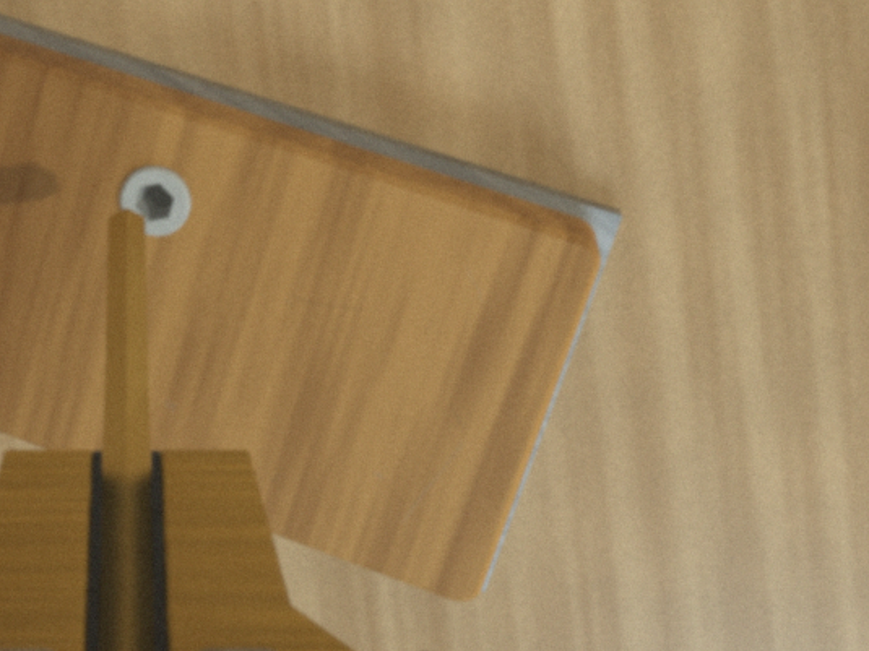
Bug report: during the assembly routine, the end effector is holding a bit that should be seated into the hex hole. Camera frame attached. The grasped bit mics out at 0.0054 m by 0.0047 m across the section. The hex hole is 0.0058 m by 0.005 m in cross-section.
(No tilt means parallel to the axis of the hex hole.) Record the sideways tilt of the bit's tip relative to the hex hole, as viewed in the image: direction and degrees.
Left, 13°
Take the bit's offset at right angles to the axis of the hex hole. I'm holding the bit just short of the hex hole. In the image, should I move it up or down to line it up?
down
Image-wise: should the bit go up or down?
Down
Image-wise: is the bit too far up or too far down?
Too far up
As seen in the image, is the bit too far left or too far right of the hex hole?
Too far left
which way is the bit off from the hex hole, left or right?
left
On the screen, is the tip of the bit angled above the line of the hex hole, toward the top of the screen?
Yes
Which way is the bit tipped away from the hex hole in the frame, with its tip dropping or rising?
rising
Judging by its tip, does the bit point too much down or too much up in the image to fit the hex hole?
up
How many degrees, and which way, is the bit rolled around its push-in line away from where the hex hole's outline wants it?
13° counterclockwise.
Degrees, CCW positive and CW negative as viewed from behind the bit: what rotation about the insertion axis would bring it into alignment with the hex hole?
-13°
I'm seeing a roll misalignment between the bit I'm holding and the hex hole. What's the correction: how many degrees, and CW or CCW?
13° CW
